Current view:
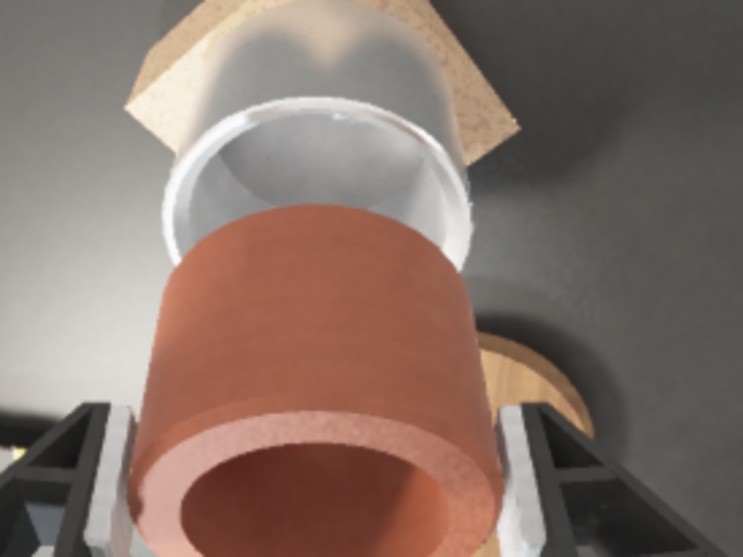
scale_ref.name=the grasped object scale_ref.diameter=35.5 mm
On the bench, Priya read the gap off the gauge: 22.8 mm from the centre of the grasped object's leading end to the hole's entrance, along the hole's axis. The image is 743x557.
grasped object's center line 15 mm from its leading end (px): [315, 431]
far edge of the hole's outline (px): [313, 329]
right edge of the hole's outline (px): [448, 240]
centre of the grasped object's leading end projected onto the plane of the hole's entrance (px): [321, 209]
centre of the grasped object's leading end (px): [315, 329]
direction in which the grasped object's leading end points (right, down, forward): [0.00, -0.53, 0.85]
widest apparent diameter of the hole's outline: 263 px
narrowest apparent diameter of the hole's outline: 206 px
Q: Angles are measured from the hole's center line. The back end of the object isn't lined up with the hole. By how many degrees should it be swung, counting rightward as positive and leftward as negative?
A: -2°
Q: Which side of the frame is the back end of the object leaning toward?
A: Right
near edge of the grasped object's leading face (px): [321, 204]
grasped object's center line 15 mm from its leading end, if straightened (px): [310, 431]
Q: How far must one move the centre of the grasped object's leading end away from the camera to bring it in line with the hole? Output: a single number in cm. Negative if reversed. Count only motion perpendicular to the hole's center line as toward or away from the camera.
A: 0.43
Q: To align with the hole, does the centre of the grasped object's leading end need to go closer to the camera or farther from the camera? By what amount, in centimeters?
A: 0.43 cm farther
